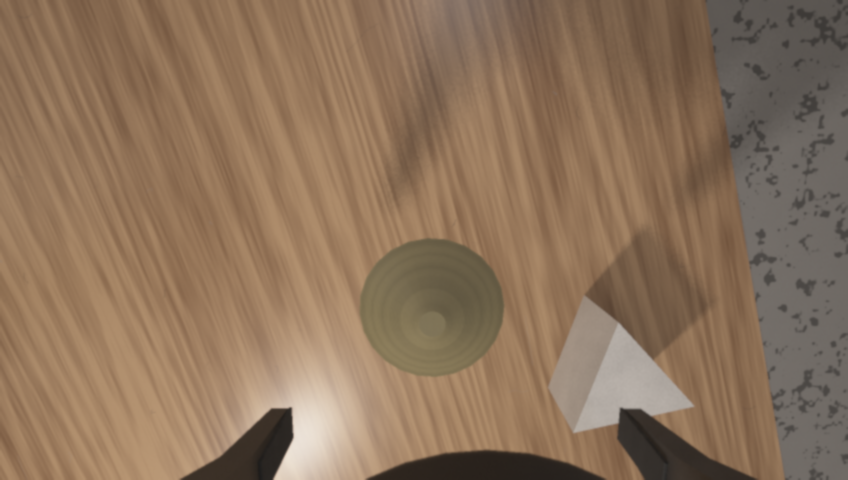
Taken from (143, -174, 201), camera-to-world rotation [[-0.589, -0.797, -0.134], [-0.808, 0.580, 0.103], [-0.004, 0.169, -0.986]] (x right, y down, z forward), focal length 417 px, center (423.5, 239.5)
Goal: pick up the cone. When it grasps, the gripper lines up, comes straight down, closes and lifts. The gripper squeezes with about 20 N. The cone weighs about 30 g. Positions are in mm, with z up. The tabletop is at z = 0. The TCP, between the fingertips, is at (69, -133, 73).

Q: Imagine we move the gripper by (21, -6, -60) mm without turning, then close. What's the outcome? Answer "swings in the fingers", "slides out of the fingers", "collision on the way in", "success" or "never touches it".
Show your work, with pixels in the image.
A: Open fingertips: (316, 306) and (547, 306)
Their height above the table: 13 mm
Way in: clear.
The fingers overlap it by 7 mm from their tips.
They meet a corner or a slope.
That's too steep for friction to hold.
Answer: slides out of the fingers
